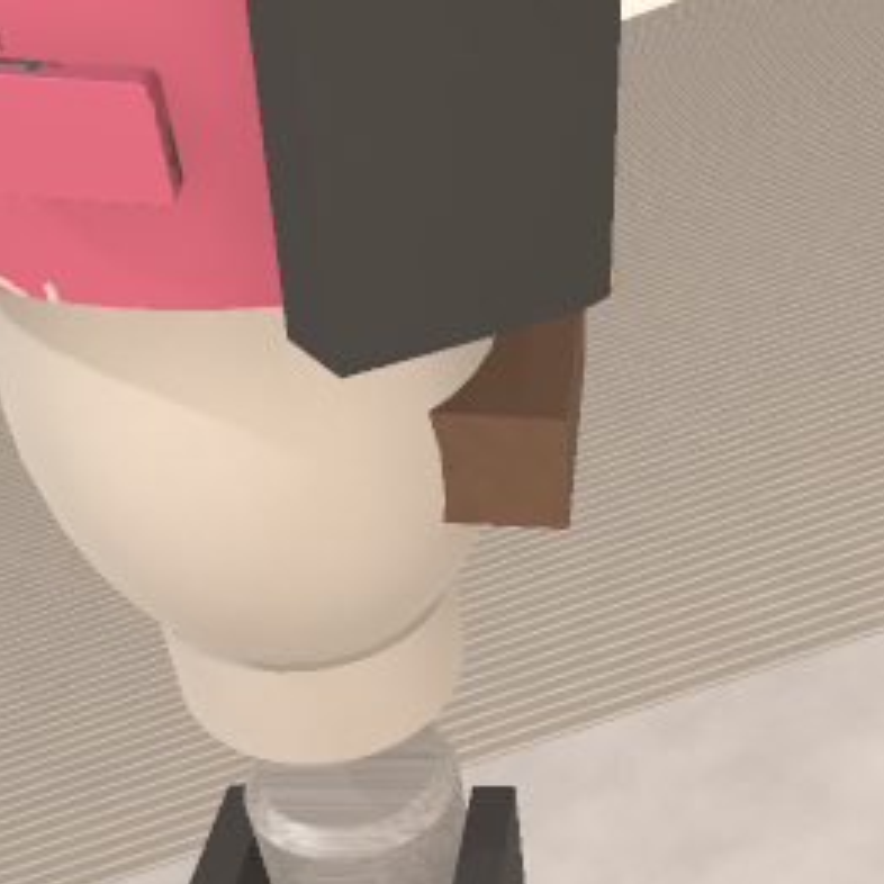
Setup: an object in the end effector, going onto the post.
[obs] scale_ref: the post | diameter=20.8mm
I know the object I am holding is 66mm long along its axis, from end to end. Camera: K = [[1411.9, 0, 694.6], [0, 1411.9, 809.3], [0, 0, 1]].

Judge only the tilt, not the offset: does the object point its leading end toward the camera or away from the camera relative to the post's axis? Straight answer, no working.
Away
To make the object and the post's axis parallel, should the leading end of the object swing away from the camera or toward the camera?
Toward
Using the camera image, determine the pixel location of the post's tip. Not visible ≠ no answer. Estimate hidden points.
(349, 765)
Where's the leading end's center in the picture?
(324, 660)
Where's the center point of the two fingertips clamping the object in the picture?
(239, 191)
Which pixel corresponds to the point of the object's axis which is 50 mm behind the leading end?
(208, 102)
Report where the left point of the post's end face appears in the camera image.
(261, 785)
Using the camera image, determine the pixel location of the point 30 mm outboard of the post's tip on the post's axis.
(285, 504)
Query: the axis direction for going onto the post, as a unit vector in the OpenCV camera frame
[0.00, 0.69, 0.73]
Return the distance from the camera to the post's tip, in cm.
14.1 cm
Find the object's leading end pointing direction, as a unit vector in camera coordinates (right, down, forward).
[-0.06, 0.61, 0.79]
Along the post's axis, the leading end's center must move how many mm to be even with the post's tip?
13 mm
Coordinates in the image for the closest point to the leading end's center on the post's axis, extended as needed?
(323, 660)
